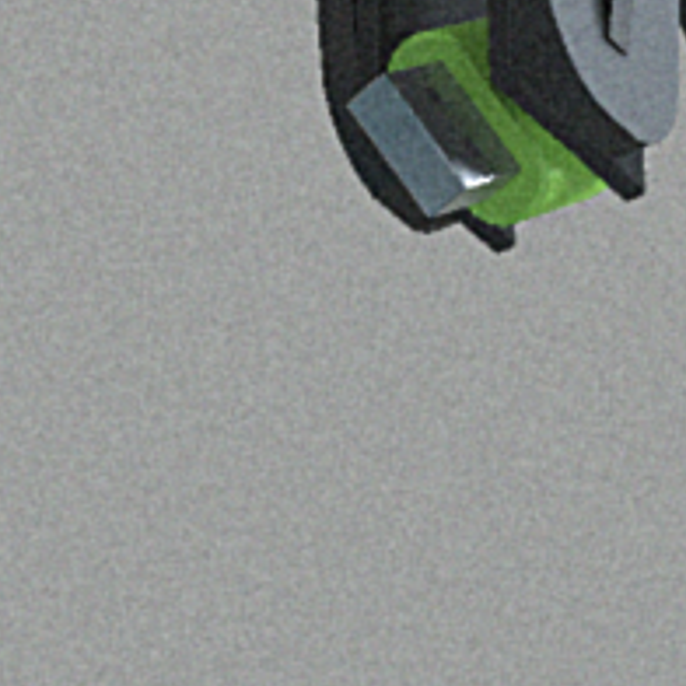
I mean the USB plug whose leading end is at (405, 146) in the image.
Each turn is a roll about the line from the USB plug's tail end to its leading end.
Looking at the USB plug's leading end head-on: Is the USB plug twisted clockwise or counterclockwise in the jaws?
counterclockwise
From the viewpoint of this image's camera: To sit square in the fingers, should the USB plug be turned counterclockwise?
no
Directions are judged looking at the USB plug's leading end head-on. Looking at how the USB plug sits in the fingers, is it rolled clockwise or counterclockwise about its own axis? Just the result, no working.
counterclockwise
